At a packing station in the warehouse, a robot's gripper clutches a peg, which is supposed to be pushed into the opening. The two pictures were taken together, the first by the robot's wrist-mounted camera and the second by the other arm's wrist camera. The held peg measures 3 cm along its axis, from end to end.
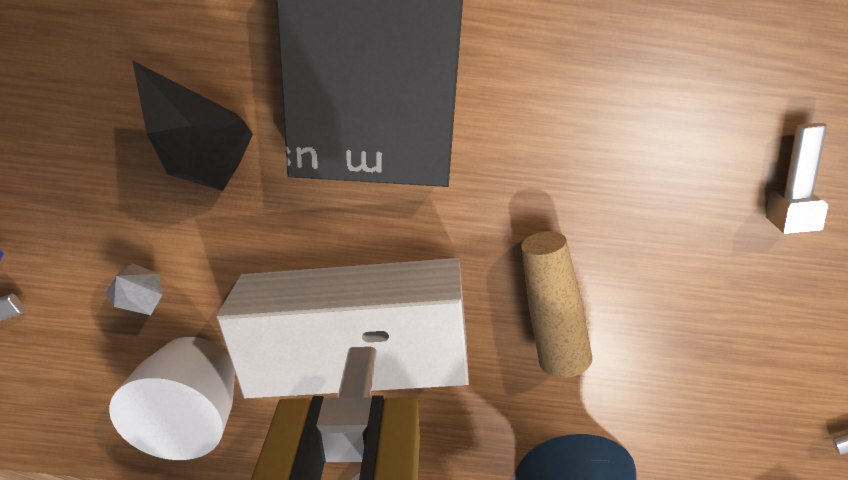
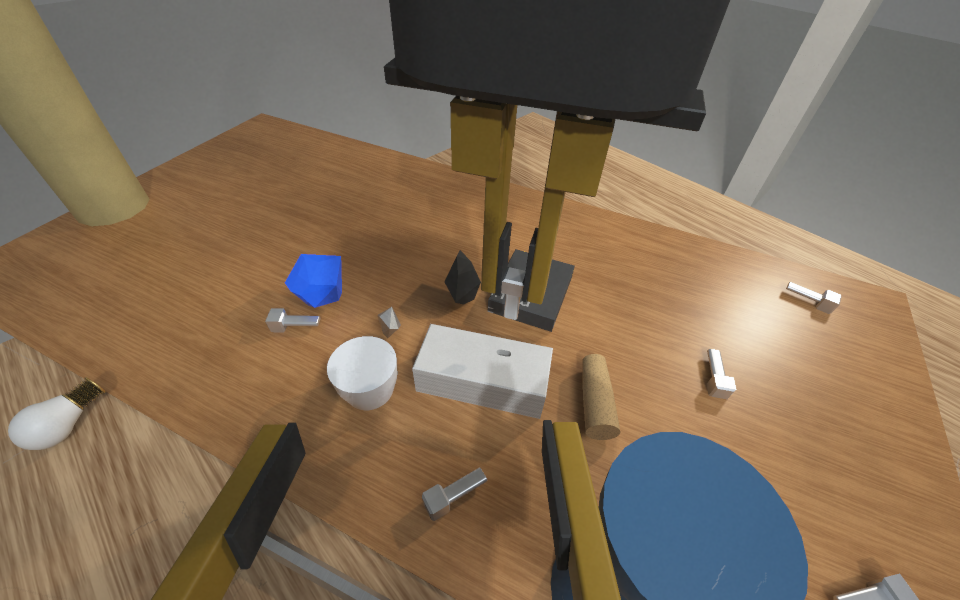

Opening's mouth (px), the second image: (503, 353)
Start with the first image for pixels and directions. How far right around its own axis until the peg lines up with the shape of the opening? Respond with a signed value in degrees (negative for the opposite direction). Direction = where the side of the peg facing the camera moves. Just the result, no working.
-4
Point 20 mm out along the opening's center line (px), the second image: (506, 329)
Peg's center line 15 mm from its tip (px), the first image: (354, 395)
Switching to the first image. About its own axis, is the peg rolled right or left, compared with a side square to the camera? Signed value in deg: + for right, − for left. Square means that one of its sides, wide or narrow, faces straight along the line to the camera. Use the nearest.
-14
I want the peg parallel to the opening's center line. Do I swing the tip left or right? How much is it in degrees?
0°
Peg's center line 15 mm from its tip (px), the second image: (513, 296)
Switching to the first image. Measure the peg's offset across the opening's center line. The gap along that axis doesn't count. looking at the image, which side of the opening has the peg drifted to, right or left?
left
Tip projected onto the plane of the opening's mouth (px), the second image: (507, 338)
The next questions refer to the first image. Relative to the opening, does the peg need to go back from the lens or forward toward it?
Back from the lens, 9.5 mm.
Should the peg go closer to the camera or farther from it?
Farther
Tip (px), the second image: (510, 316)
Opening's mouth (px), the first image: (375, 336)
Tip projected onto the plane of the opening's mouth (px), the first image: (371, 307)
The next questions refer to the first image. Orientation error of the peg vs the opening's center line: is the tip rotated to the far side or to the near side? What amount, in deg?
0°
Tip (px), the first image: (362, 351)
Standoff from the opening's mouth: 18.3 mm
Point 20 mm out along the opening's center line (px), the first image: (366, 386)
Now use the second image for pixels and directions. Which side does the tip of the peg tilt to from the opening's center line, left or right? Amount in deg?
0°
